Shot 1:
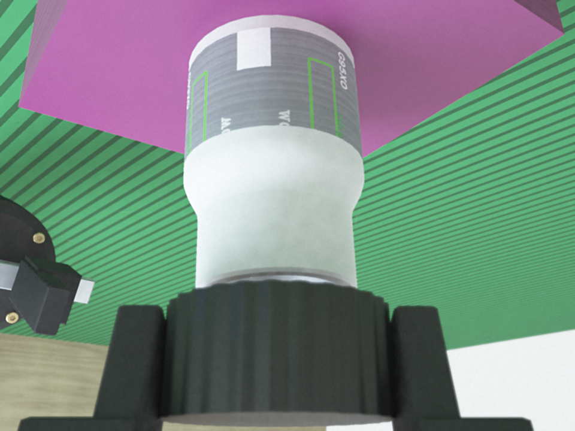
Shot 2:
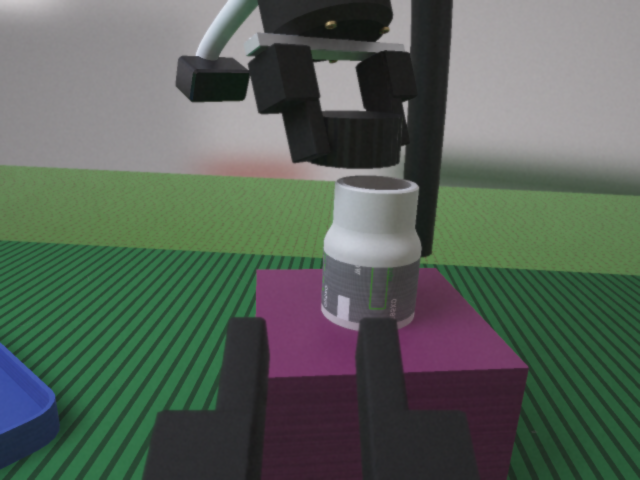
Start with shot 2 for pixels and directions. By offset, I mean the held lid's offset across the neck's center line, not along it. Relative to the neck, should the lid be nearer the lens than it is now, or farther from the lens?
Nearer
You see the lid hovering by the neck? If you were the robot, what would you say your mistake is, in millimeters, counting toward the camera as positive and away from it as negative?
-12.2 mm
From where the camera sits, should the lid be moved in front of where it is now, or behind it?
in front
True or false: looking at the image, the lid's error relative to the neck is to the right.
False
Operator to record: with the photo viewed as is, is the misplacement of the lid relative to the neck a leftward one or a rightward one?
Leftward
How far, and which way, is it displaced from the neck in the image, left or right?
12.5 mm left
